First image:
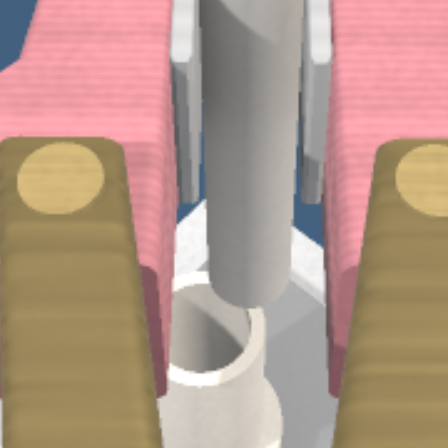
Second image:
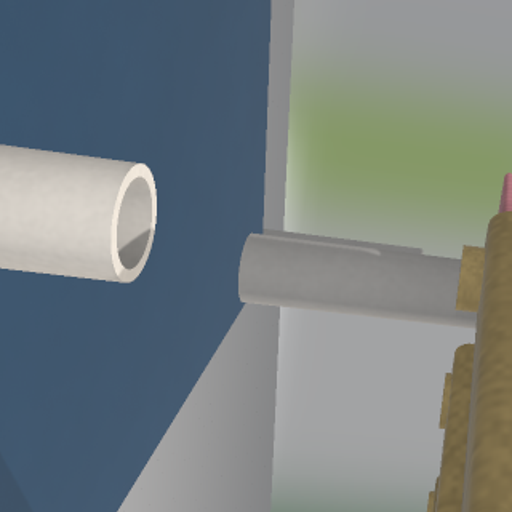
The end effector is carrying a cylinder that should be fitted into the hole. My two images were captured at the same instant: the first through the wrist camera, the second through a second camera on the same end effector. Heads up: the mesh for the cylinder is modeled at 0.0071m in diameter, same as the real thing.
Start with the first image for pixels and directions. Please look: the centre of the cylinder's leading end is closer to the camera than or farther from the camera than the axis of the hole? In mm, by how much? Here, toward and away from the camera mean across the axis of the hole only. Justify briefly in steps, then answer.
The first image: tip at (249, 271), hole at (202, 327)
The second image: tip at (247, 267), hole at (135, 223)
Let g be the gap along the axis, d the offset away from the first image's camera, and s the offset to the right in the first image
s ≈ 4.2 mm
In the first image it looks 4.4 mm out along the axis: 0.47 g + 0.88 d - 0.03 s = 4.4
In the second image it looks 10.6 mm out along the axis: 0.95 g + 0.21 d + 0.24 s = 10.6
Solving: g = 10.2 mm, d = -0.3 mm
So: 0.3 mm closer

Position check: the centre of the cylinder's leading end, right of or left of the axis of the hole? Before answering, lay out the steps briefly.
Tip at (249, 271), hole at (202, 327)
Gap along the axis ≈ 10.2 mm
Pushed straight in, it lands at (248, 329)
Its miss has a component of 46.4 px right
Scale that way ≈ 10.94 px/mm
Offset = 46.4 / 10.94 = 4.2 mm
So: Right
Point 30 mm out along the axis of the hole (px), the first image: (193, 132)
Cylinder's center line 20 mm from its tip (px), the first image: (250, 133)
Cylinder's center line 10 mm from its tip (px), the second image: (348, 279)
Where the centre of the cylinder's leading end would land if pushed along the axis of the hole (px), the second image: (142, 254)
